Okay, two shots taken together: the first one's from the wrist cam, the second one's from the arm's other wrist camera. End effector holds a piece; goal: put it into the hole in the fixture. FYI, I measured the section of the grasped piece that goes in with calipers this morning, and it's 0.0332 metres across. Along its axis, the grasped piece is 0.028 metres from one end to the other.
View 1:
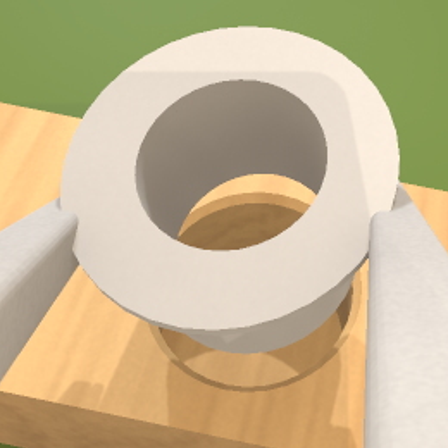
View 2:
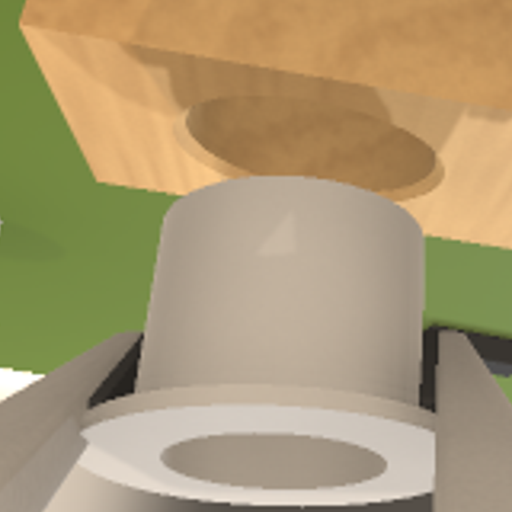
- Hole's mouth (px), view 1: [255, 282]
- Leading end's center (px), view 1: [255, 246]
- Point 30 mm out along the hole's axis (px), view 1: [259, 176]
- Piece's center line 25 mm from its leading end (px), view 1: [235, 170]
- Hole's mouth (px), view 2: [310, 156]
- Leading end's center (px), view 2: [295, 238]
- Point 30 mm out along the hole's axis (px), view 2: [266, 383]
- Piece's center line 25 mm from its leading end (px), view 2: [277, 435]
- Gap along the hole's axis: 11.6 mm
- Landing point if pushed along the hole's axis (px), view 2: [310, 156]
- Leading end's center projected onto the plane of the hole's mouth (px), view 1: [254, 283]

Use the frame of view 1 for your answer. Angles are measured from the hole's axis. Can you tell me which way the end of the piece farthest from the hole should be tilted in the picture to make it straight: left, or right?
Right

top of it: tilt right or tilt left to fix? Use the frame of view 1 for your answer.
right

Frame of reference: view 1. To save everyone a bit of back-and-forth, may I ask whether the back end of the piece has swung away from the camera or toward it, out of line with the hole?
Toward

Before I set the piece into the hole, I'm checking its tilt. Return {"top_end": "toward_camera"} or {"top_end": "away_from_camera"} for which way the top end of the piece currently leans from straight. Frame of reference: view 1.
{"top_end": "toward_camera"}
